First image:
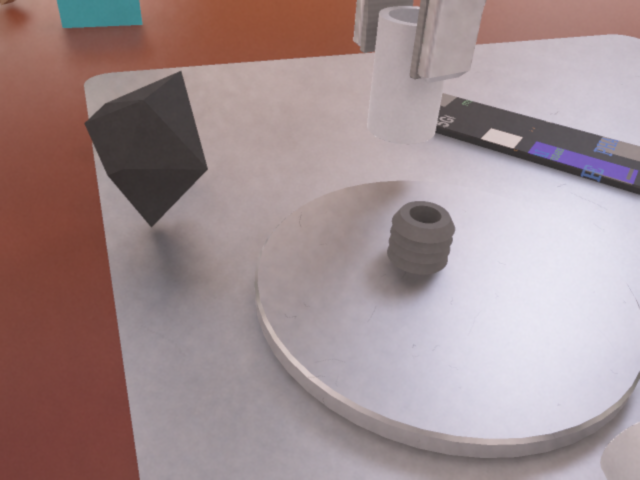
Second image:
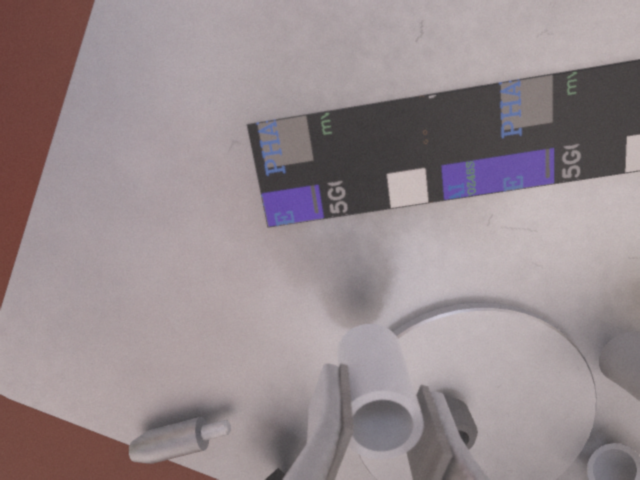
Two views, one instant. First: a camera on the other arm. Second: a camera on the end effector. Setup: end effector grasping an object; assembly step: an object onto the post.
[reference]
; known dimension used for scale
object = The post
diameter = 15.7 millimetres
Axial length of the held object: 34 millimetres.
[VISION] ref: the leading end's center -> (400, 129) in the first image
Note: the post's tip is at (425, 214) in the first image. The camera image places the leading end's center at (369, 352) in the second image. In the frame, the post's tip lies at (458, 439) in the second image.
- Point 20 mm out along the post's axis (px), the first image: (439, 139)
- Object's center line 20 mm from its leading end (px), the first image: (410, 66)
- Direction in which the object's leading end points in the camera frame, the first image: [-0.05, 0.81, 0.59]
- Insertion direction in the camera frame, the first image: [-0.05, 0.81, 0.59]
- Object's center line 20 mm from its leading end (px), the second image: (375, 390)
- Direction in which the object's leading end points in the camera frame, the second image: [0.01, -0.30, 0.96]
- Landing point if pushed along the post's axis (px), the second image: (369, 352)
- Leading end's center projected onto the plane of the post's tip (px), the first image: (400, 129)

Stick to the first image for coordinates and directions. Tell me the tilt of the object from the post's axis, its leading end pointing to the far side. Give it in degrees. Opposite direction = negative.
0

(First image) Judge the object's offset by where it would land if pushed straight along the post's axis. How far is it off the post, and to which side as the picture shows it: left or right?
10.5 mm to the left

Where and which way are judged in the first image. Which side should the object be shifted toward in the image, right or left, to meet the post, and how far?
Right, 10.5 mm

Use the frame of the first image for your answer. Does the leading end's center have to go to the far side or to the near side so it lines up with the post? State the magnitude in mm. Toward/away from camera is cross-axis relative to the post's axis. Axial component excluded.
46.5 mm to the near side

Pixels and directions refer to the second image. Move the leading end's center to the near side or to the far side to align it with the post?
Far side

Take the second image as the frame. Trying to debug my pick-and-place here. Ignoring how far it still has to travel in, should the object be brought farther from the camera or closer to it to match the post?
Farther
